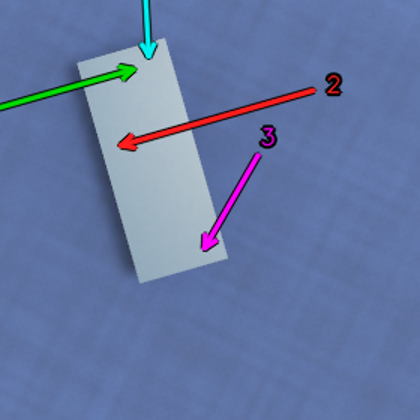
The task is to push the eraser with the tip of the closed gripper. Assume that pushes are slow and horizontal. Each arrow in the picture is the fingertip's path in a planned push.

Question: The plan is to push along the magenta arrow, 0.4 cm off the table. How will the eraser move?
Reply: It slides, and turns clockwise by about 25° (seen from above).

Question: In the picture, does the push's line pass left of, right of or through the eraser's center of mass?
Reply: Right of it

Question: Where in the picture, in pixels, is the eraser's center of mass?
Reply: [151, 158]

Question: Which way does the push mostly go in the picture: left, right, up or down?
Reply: down

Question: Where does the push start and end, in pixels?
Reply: From [258, 155] to [204, 248]
